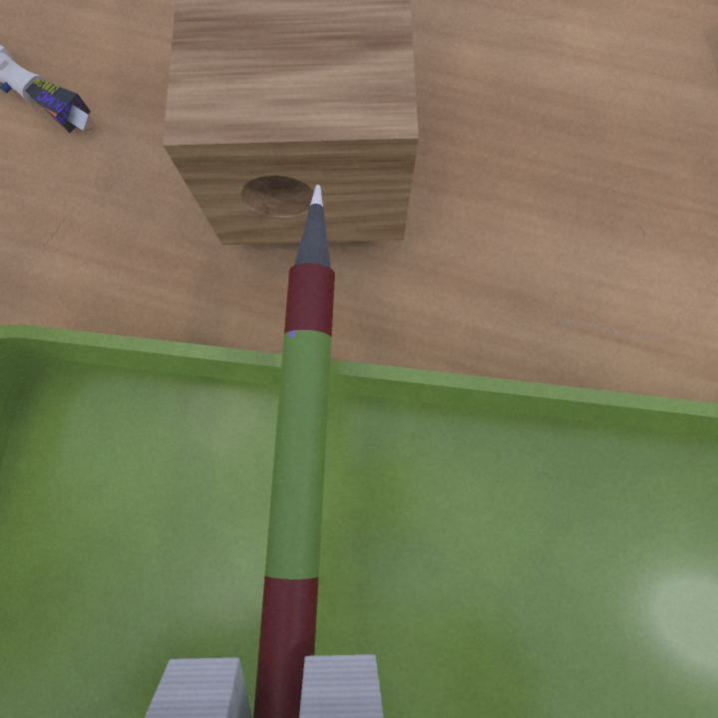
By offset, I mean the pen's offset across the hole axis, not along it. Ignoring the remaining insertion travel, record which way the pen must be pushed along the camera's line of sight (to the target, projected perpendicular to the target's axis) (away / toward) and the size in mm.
Away, 10.6 mm
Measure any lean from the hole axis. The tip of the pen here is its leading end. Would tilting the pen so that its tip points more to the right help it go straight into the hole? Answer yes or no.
no
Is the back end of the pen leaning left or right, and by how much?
Left, 3°
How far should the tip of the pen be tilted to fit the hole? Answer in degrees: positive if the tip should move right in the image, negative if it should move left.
-3°
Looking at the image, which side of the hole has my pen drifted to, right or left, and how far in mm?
Right, 6.6 mm
